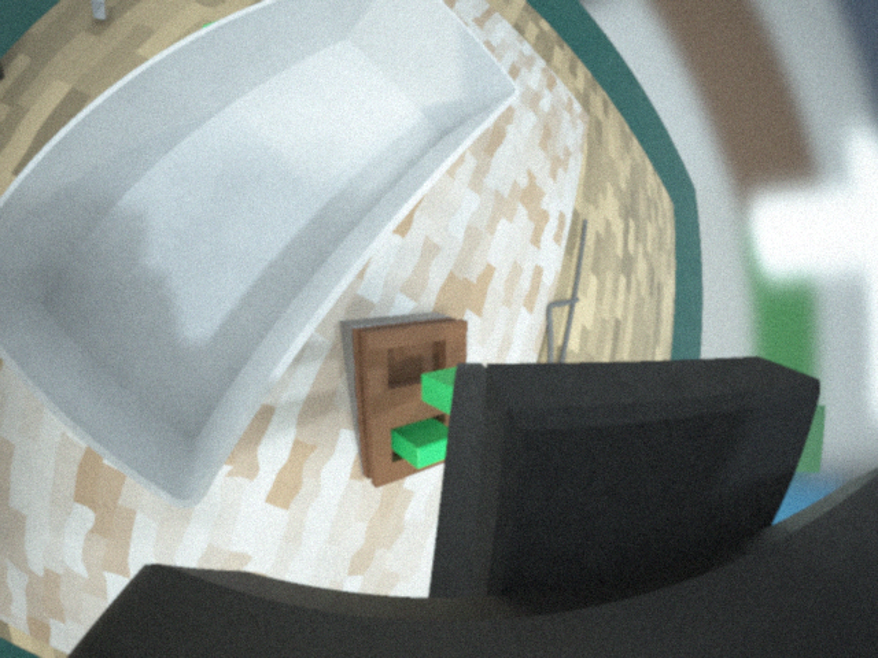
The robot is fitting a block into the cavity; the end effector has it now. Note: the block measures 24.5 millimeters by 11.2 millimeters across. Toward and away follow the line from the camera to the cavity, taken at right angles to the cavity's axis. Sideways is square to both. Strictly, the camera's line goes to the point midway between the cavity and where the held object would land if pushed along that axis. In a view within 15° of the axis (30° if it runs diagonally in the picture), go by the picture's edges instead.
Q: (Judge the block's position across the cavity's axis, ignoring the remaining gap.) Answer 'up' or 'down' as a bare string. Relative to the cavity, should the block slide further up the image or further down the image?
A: up
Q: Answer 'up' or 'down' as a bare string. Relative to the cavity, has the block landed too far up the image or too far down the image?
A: down
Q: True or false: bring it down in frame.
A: False
